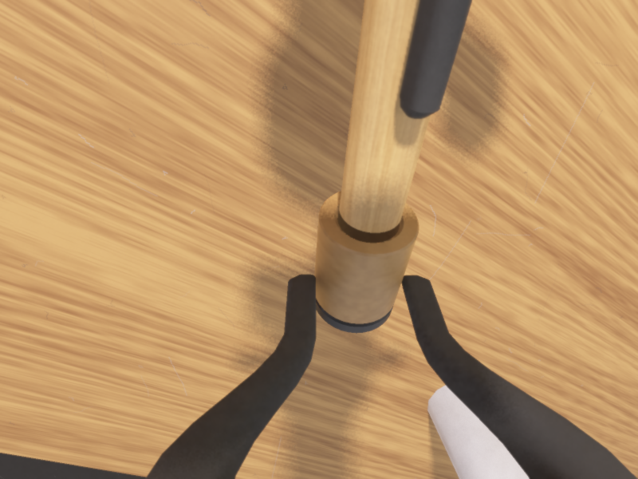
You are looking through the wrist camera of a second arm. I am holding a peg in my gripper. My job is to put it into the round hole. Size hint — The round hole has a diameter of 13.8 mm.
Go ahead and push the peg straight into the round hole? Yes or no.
Yes. It's lined up and straight, so push it straight in.
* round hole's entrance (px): (368, 217)
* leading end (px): (370, 210)
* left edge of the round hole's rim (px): (338, 211)
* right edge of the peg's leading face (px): (401, 216)
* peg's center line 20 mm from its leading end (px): (387, 126)
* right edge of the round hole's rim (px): (400, 223)
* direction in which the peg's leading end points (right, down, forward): [-0.05, 0.69, 0.72]
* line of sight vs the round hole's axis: 48 degrees
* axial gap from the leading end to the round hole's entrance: 2 mm
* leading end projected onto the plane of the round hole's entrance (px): (368, 217)
